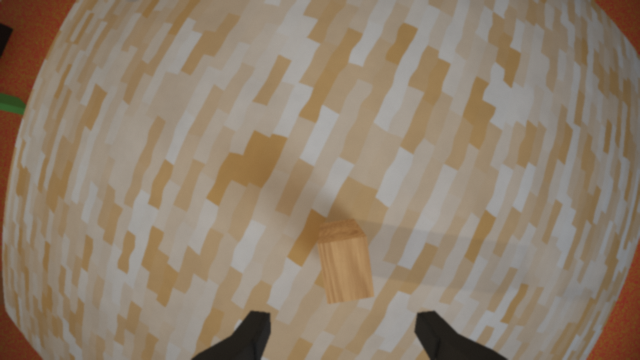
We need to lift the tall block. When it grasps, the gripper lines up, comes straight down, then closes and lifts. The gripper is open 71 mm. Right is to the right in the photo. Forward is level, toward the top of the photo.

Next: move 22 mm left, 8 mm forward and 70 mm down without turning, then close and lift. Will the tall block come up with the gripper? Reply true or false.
false

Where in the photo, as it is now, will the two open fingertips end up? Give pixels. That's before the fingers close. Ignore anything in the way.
(259, 264) and (358, 267)

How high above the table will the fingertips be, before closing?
62 mm

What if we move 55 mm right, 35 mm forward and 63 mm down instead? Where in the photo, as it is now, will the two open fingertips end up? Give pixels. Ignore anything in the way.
(369, 230) and (463, 228)

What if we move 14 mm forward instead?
(269, 297) and (418, 297)

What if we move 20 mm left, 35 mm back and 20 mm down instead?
(247, 352) and (366, 357)

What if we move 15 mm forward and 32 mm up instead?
(252, 329) and (443, 327)

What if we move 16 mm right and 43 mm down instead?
(308, 291) and (418, 289)

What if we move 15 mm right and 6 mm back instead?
(301, 333) and (440, 328)

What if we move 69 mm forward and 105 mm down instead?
(294, 181) and (380, 182)

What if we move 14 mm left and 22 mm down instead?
(254, 302) and (381, 306)
